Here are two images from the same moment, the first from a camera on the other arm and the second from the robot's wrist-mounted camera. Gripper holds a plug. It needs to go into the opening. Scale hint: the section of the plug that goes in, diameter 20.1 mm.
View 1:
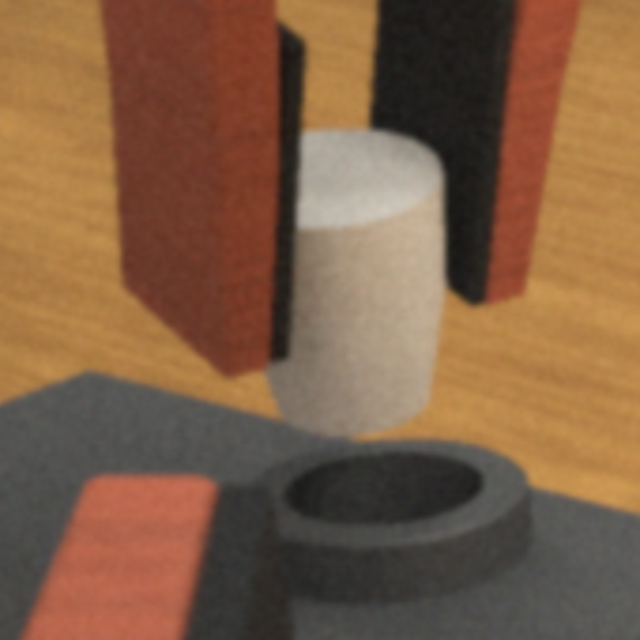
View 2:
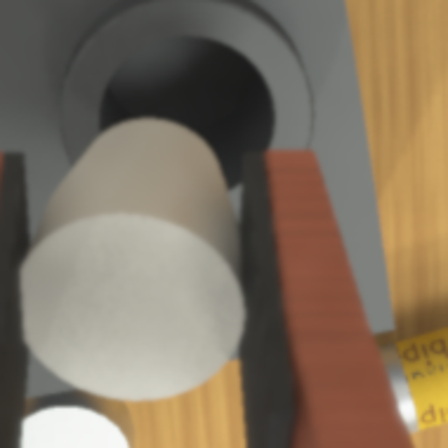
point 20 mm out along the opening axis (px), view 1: (366, 299)
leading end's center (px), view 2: (151, 181)
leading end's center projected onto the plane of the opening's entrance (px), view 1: (364, 506)
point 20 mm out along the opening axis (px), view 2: (195, 189)

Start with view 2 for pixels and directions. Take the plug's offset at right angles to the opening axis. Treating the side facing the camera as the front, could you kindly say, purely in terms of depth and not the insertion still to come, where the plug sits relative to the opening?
Behind it

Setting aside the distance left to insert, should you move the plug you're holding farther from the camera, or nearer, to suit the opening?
Nearer
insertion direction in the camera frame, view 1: [0.04, 0.89, 0.46]
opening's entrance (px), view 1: (384, 487)
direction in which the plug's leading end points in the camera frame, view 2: [0.13, -0.57, 0.81]

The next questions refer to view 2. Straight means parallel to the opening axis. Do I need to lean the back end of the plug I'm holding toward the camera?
Yes.

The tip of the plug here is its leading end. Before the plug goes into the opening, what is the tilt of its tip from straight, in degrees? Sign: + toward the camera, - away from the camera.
+7°
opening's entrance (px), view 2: (187, 120)

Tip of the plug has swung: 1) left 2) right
2

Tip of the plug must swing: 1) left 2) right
1

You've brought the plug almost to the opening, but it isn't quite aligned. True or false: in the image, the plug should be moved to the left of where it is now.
False
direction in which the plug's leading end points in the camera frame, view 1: [0.03, 0.80, 0.60]
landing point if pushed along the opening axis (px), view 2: (149, 142)
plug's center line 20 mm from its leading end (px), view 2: (132, 288)
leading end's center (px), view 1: (353, 398)
